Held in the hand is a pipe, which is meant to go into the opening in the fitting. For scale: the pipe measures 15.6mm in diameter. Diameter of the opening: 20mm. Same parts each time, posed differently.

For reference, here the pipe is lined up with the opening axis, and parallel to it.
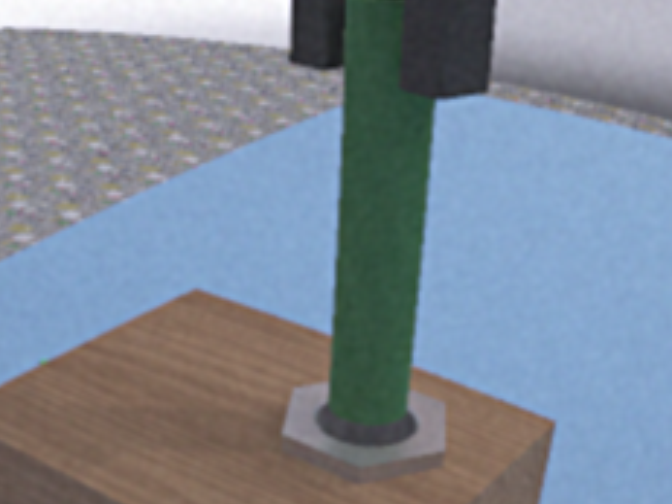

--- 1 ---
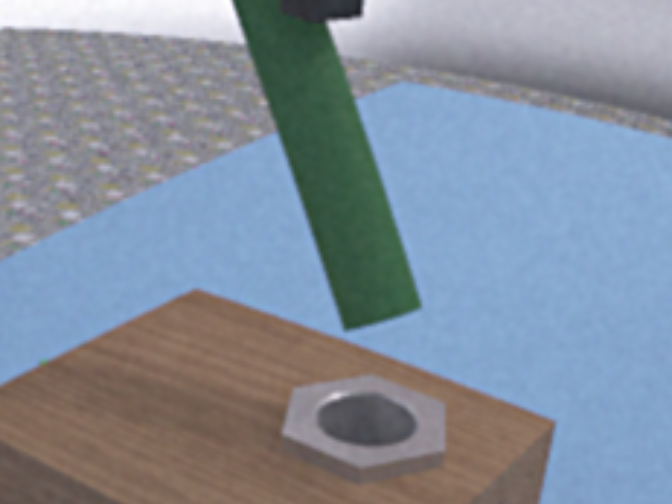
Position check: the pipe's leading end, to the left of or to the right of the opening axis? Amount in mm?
right, 1.6 mm

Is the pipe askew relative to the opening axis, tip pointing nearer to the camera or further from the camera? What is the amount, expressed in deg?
nearer, 20°

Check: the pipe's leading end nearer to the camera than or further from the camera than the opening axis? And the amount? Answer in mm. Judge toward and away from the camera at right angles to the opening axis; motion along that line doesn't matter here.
further, 1.9 mm

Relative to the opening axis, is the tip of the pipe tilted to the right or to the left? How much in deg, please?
right, 22°

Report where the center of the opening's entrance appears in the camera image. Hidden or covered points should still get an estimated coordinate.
(366, 417)

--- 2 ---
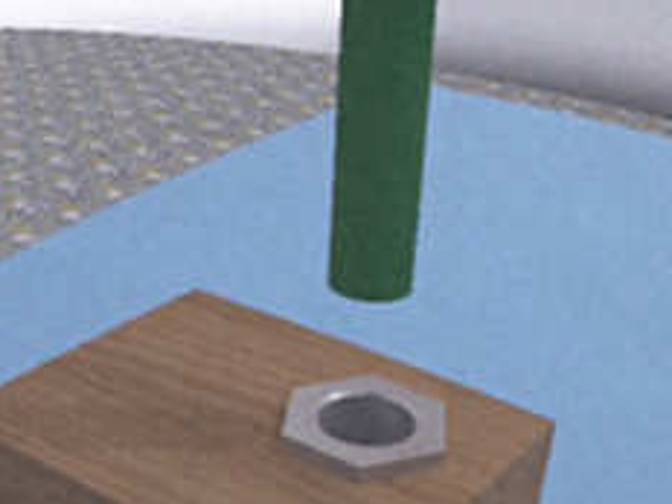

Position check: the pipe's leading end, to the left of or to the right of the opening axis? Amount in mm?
left, 1.3 mm

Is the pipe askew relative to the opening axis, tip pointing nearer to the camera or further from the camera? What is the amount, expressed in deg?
0°

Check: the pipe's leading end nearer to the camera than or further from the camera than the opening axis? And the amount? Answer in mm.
nearer, 0.2 mm

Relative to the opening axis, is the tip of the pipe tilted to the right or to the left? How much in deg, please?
0°

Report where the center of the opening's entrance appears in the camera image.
(366, 417)

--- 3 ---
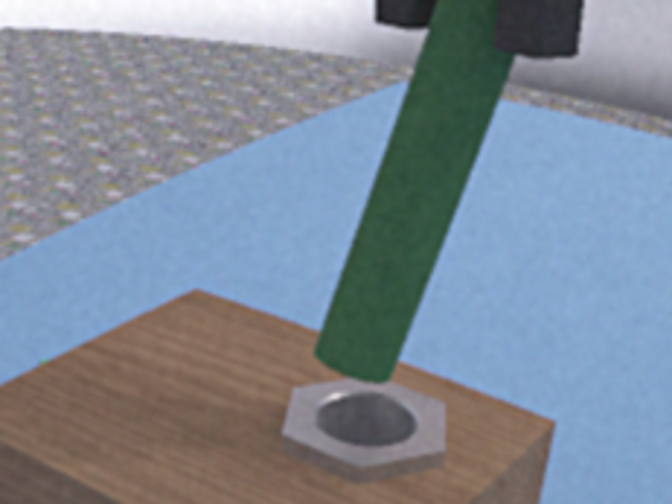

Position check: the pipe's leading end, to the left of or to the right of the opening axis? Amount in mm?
left, 3.5 mm

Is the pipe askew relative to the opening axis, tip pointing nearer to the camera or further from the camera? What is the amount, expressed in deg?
nearer, 7°

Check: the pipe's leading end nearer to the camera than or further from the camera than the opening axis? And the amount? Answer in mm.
nearer, 1.6 mm

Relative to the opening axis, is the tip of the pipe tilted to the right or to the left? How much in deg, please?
left, 15°

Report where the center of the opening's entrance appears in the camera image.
(366, 417)

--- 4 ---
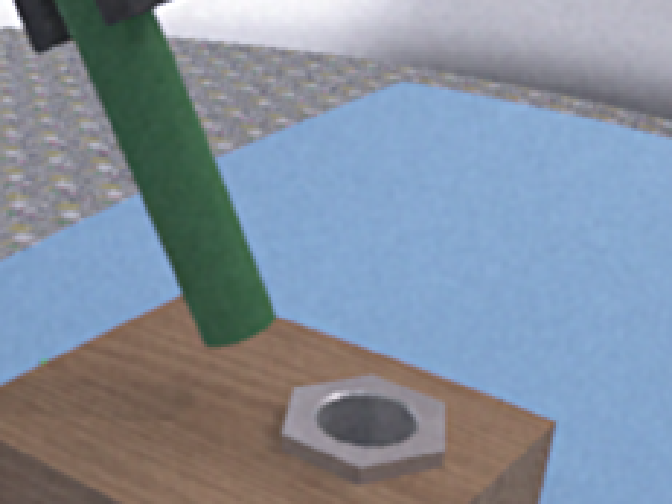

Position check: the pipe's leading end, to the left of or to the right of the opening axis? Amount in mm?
left, 25.6 mm

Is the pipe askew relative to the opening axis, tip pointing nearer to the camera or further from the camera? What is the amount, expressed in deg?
nearer, 4°

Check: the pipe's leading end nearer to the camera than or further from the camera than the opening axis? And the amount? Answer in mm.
further, 9.8 mm

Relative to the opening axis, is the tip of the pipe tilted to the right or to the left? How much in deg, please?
right, 21°

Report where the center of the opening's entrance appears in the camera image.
(366, 417)

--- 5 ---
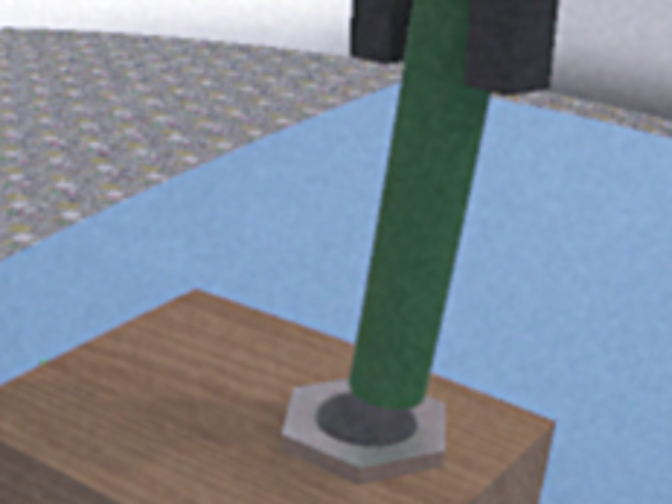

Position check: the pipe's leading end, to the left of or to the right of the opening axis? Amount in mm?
right, 3.5 mm

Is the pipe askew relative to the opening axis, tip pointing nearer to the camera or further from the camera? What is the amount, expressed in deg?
further, 1°

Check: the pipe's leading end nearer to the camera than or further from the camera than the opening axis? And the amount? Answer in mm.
further, 4.5 mm

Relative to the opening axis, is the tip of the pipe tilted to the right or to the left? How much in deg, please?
left, 6°

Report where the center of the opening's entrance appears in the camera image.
(366, 417)

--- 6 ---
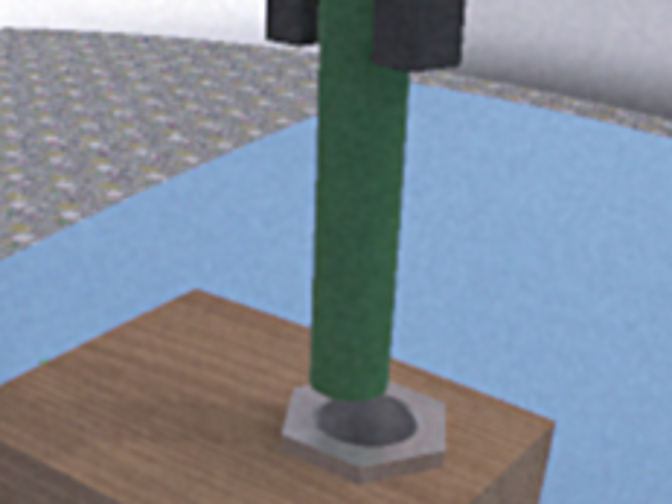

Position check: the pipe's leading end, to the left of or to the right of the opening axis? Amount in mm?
left, 4.0 mm

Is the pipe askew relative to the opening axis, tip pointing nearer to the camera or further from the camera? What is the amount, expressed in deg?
0°

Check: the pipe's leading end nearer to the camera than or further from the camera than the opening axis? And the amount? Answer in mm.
further, 2.2 mm

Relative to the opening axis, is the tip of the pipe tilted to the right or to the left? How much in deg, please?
0°

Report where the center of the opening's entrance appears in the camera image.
(366, 417)

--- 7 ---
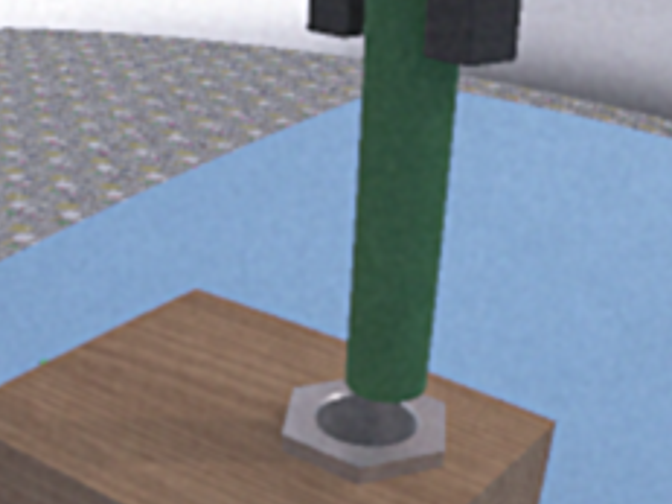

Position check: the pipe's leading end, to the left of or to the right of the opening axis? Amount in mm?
right, 3.0 mm

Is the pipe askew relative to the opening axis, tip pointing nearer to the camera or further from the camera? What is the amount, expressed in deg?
further, 2°

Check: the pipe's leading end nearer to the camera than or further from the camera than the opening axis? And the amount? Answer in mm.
nearer, 2.5 mm

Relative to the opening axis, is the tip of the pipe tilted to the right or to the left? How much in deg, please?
0°

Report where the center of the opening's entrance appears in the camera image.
(366, 417)
